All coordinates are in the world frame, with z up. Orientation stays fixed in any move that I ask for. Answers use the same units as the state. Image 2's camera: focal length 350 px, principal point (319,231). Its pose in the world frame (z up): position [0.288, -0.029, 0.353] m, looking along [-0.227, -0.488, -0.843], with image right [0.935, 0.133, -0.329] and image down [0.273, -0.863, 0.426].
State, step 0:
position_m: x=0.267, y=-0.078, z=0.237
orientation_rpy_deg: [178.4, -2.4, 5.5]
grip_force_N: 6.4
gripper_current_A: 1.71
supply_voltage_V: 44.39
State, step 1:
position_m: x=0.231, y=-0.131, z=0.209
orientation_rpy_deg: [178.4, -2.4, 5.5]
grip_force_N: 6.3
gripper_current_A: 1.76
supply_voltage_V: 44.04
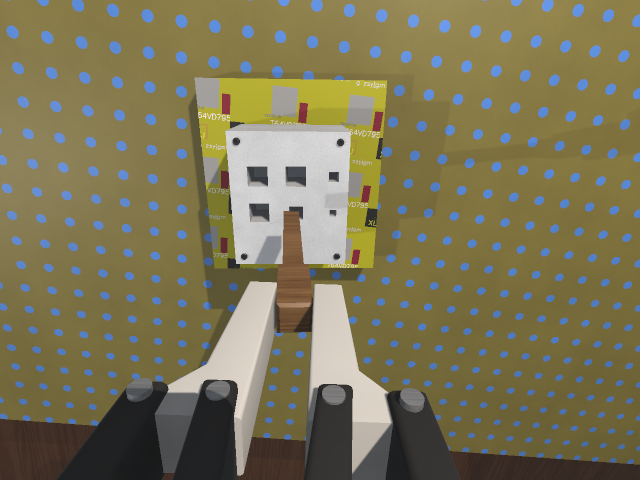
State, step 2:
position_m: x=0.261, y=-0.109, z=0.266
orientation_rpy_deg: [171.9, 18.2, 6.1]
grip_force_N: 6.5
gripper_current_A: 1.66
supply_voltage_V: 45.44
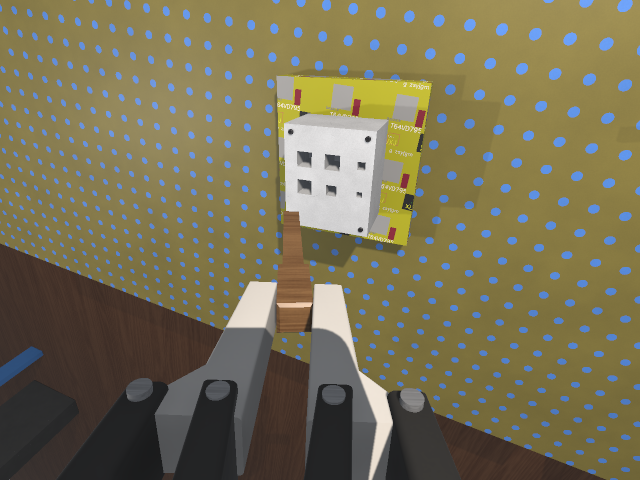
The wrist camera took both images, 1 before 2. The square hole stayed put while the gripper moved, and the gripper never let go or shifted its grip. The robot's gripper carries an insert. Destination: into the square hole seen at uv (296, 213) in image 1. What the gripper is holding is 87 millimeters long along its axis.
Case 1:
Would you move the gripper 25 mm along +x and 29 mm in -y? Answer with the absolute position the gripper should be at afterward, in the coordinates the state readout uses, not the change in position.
x=0.286, y=-0.138, z=0.266

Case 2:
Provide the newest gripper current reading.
1.66 A

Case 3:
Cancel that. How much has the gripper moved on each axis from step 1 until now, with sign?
x=0.030, y=0.022, z=0.057
